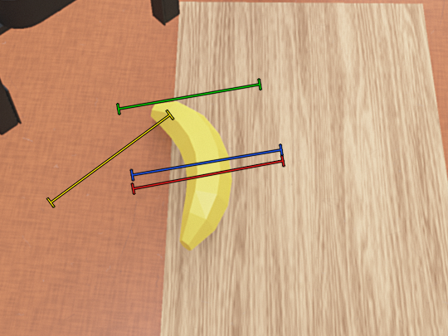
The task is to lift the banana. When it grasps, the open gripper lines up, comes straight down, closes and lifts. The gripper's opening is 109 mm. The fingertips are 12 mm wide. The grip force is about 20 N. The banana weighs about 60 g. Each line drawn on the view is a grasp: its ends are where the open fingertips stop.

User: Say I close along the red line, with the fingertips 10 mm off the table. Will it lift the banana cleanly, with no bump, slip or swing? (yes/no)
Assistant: yes
